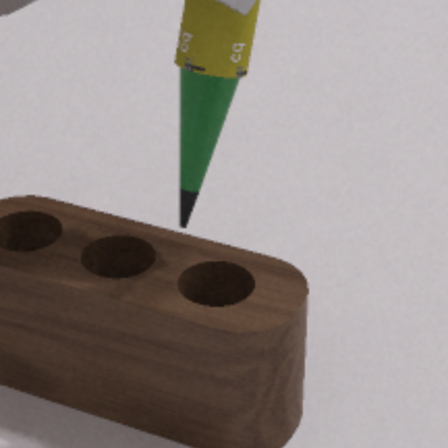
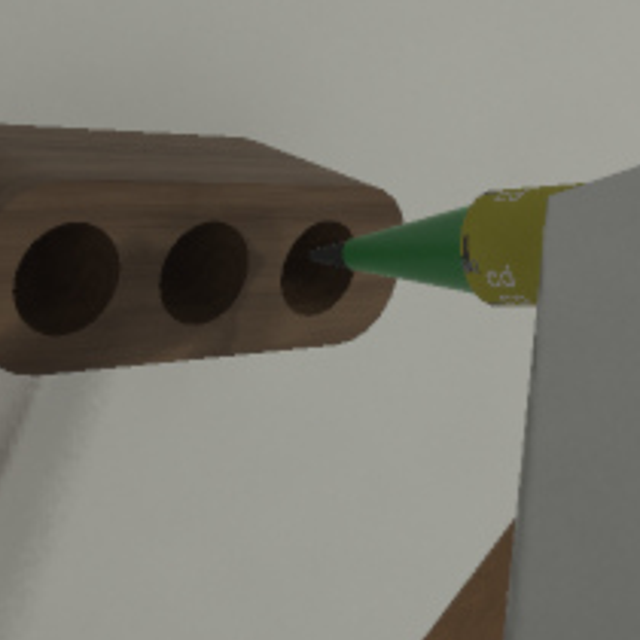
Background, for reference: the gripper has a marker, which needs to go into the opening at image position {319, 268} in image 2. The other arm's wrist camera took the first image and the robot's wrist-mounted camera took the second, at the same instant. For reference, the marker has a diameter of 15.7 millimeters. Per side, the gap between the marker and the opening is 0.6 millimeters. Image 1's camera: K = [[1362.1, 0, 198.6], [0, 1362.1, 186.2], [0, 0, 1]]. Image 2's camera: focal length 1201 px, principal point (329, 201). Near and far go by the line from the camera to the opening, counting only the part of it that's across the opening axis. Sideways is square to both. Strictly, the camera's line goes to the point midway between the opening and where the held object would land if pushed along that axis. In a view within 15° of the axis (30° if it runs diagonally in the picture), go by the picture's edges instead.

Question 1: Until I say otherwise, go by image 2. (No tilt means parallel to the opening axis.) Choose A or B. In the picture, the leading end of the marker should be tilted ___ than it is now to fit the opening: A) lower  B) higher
B
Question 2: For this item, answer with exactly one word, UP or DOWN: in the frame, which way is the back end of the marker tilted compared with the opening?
UP
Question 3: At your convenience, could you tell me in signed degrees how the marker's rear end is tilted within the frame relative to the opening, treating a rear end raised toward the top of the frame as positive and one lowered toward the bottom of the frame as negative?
+19°
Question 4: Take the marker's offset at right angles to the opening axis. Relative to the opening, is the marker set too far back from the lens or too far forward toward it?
Too far forward toward the lens, 11.7 mm.
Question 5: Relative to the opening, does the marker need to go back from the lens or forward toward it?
Back from the lens, 11.7 mm.
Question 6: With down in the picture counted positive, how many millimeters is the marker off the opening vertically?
-1.4 mm
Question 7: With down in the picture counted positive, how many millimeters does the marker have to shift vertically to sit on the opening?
1.4 mm
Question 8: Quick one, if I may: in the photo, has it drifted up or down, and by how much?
Up, 1.4 mm
